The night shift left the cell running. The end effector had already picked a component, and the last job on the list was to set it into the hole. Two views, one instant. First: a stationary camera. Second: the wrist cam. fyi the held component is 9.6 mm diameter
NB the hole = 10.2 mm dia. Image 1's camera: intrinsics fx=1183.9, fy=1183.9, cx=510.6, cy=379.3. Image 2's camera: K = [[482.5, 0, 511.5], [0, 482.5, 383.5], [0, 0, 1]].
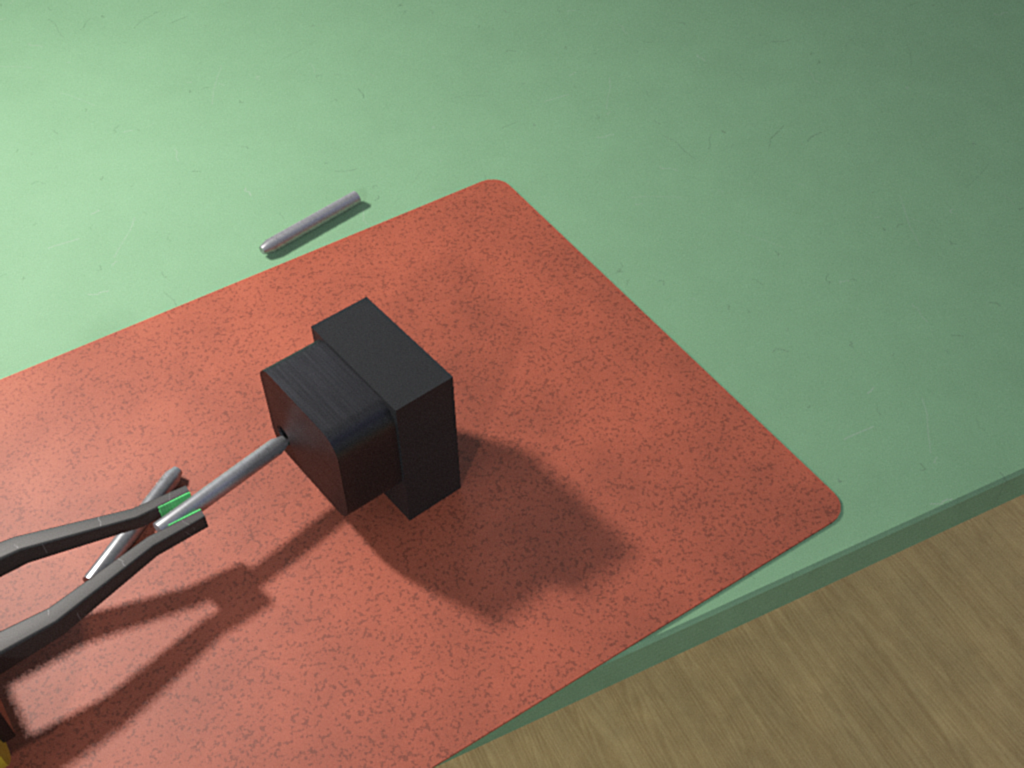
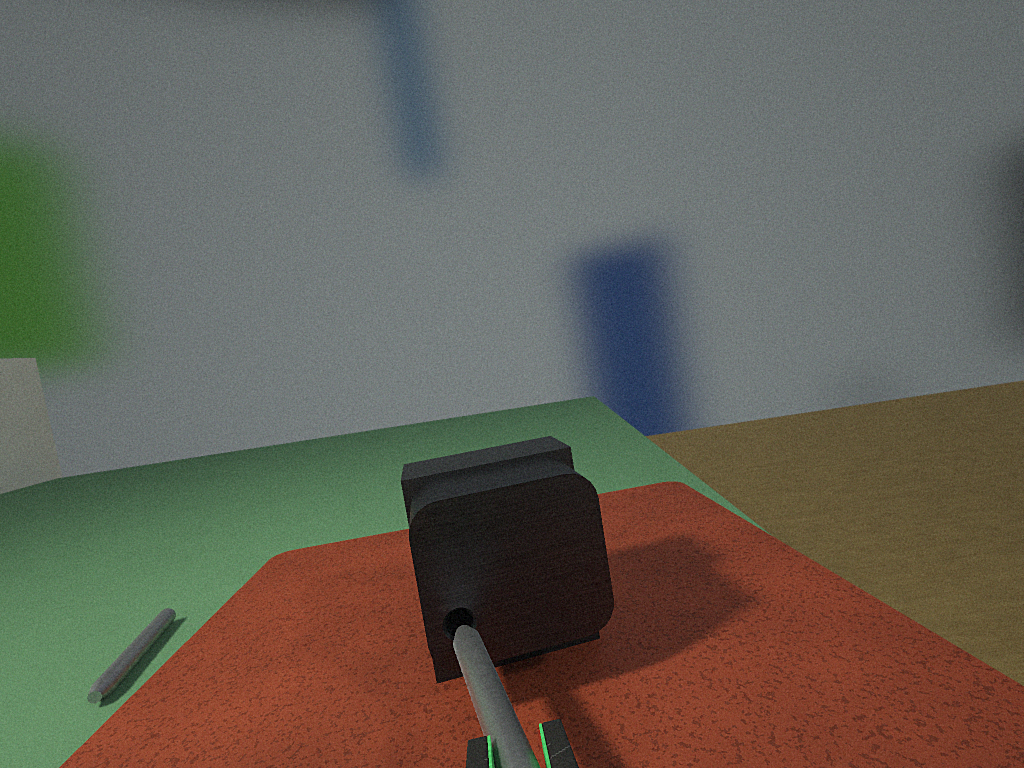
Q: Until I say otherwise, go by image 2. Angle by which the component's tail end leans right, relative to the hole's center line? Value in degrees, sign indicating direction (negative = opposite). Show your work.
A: Tip at x=463, y=633
50 mm back along its center line: x=503, y=733
If it were straight, that would be at x=480, y=740
The difference has a component of 24.2 px right
At about 4.0 px/mm, that's 24.2 / 4.0 = 6.0 mm
Its tail end leans asin(6.0 / 50) = 7° that way, so its tip points left
Answer: 7

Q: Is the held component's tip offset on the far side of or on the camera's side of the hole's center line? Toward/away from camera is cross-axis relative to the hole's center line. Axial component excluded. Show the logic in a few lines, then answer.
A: Image 2: tip at x=463, y=633, hole at x=459, y=624
Image 1: tip at x=284, y=440, hole at x=283, y=435
Let g be the gap along the axis, d the offset away from image 2's camera, and s the offset to the right in image 2
s ≈ 0.9 mm
In image 2 it looks 3.0 mm out along the axis: 0.48 g + 0.88 d = 3.0
In image 1 it looks 1.0 mm out along the axis: 0.97 g + 0.19 d - 0.15 s = 1.0
Solving: g = 0.6 mm, d = 3.1 mm
Answer: far side
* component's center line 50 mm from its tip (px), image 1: x=206, y=497
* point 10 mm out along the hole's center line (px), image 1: x=266, y=444
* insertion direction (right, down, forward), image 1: [0.77, -0.47, 0.42]
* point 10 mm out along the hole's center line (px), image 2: x=462, y=640
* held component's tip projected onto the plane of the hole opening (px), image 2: x=463, y=632
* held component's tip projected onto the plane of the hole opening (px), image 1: x=285, y=440

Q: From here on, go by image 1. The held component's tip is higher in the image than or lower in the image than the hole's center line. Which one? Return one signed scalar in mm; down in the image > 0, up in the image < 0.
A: 2.6

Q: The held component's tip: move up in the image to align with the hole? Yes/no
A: yes

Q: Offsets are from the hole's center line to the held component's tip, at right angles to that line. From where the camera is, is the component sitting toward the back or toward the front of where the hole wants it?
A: back

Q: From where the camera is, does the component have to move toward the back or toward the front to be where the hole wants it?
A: front

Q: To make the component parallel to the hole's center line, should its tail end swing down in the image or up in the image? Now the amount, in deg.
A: up, 6°
